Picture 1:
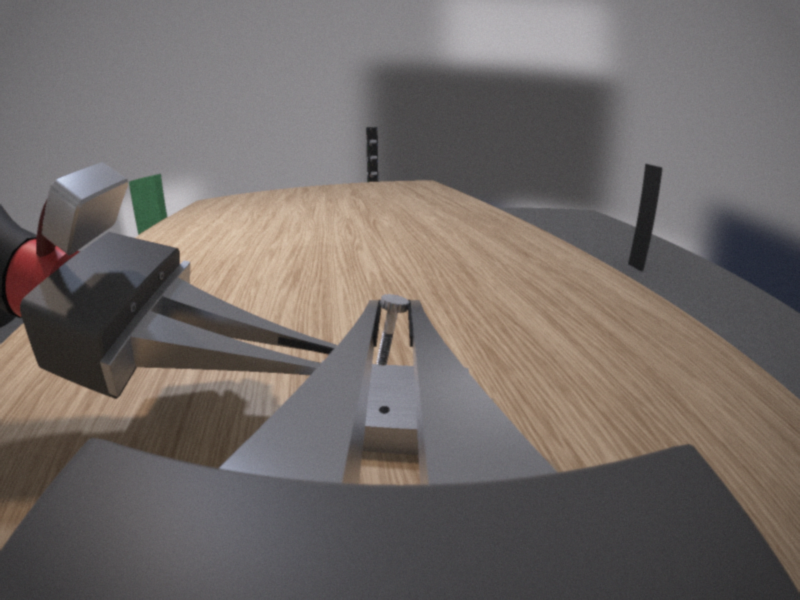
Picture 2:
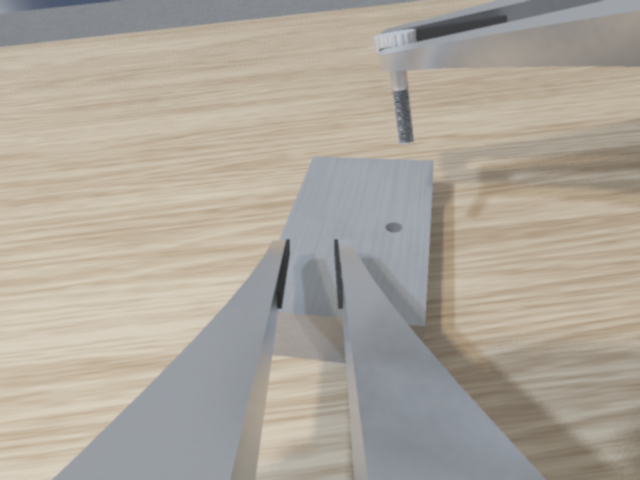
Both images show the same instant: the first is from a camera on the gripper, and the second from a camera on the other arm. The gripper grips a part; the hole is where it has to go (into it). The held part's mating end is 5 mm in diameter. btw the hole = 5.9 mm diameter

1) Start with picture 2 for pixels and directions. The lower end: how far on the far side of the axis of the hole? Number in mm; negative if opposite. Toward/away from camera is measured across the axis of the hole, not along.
0

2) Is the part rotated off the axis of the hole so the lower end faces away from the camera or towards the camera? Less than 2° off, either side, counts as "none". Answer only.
towards

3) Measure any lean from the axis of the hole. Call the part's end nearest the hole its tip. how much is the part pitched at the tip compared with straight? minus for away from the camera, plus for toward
+12°

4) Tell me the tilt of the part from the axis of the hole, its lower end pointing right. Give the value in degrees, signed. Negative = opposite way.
8

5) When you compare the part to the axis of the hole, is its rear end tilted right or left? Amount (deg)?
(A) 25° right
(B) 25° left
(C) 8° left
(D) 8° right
C

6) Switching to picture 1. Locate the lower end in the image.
(381, 363)

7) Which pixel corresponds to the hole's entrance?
(384, 409)

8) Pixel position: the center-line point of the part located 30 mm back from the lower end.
(394, 302)

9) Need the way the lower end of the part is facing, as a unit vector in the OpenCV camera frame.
[-0.20, 0.93, 0.31]

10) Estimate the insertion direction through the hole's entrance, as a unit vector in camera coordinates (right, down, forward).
[0.00, 0.89, 0.45]

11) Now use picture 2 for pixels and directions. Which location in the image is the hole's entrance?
(394, 227)

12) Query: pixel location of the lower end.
(406, 142)

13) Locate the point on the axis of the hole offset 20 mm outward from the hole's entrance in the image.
(394, 178)

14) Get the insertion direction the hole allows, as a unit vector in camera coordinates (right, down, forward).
[0.08, 0.77, 0.63]

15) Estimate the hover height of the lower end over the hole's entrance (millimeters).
33 mm

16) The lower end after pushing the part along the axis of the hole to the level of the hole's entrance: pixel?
(403, 227)

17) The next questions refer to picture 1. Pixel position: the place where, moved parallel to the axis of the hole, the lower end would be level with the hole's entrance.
(383, 414)
